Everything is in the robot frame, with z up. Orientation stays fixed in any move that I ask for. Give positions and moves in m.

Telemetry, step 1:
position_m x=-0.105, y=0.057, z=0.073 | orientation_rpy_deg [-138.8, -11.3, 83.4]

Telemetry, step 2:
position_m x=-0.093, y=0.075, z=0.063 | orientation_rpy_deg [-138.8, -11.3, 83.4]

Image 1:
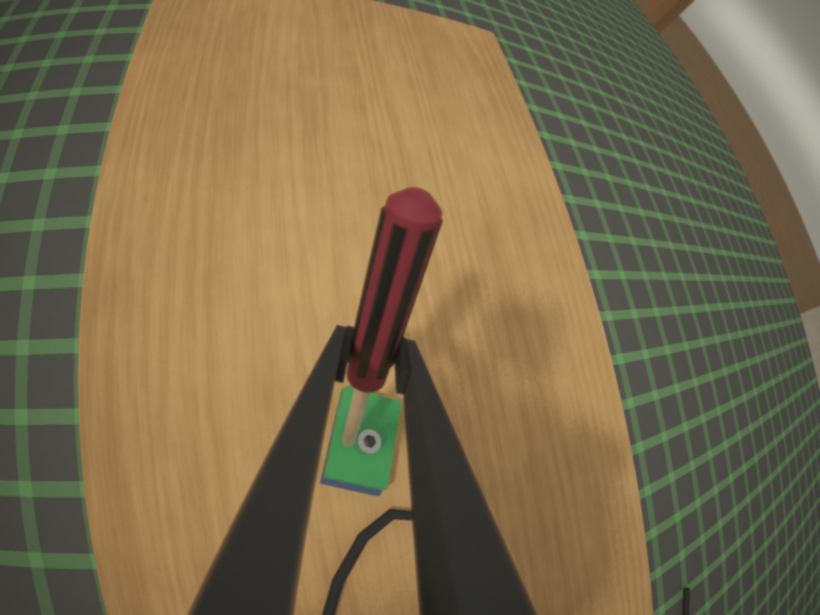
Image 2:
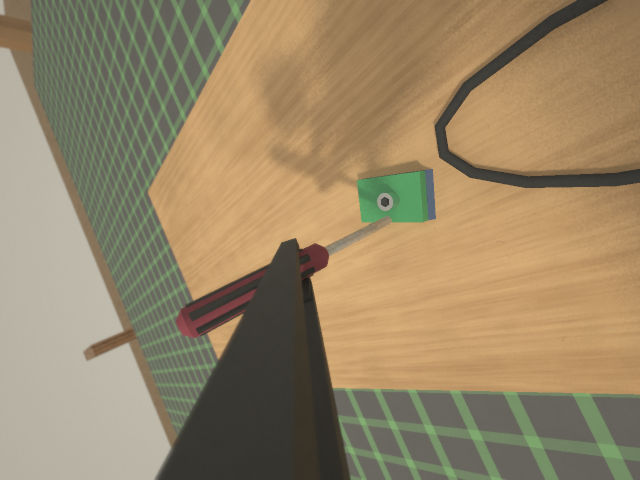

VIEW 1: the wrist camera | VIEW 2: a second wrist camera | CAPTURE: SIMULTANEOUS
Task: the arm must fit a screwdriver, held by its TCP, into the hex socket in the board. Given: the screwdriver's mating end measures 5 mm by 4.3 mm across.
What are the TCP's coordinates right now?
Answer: x=-0.093, y=0.075, z=0.063
